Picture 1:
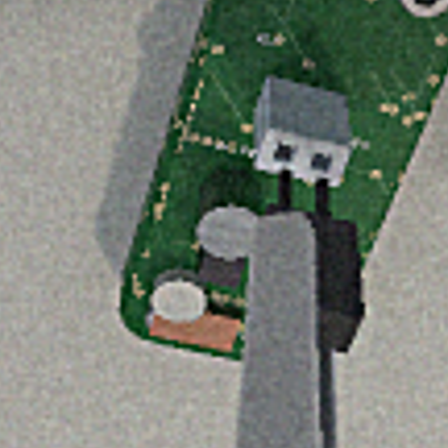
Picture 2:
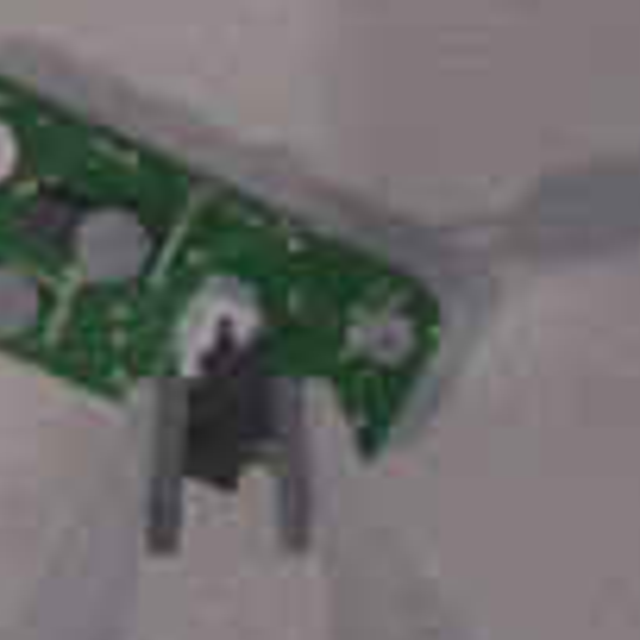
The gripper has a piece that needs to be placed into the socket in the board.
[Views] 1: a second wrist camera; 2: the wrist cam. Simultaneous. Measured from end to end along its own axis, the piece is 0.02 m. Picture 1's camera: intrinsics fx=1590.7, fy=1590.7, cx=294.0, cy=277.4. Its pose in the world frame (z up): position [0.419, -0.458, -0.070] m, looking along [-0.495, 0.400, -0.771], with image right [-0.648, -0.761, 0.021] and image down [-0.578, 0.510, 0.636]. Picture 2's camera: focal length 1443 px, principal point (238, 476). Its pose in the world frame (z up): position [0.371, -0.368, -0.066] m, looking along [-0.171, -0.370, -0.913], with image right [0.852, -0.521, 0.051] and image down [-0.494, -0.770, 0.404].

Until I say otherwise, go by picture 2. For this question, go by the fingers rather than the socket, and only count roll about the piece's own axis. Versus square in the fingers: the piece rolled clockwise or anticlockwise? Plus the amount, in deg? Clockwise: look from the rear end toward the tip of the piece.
26 degrees clockwise
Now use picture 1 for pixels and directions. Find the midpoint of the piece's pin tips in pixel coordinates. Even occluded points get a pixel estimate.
(303, 177)
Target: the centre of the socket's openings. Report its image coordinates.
(302, 158)
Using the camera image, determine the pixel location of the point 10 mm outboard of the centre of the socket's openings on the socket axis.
(305, 224)
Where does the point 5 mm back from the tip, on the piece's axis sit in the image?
(304, 211)
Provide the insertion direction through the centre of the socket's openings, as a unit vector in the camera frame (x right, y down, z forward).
[-0.02, -0.64, 0.77]
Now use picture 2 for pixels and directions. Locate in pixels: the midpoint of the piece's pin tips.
(218, 353)
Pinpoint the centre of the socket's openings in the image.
(218, 344)
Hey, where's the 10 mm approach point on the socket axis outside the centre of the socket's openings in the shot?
(223, 382)
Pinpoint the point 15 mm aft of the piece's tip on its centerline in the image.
(225, 415)
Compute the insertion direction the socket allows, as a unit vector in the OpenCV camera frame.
[-0.05, -0.40, 0.91]
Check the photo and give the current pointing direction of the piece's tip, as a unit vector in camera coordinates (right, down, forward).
[-0.05, -0.40, 0.91]
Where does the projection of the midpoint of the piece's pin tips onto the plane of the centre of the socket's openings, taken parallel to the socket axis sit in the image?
(216, 343)
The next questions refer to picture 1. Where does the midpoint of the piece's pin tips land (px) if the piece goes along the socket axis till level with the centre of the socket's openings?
(302, 159)
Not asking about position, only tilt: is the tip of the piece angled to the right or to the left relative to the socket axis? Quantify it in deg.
0 degrees
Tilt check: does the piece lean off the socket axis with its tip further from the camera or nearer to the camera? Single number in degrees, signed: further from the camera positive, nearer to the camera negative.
0
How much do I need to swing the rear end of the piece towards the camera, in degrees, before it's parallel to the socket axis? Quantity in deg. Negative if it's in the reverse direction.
0
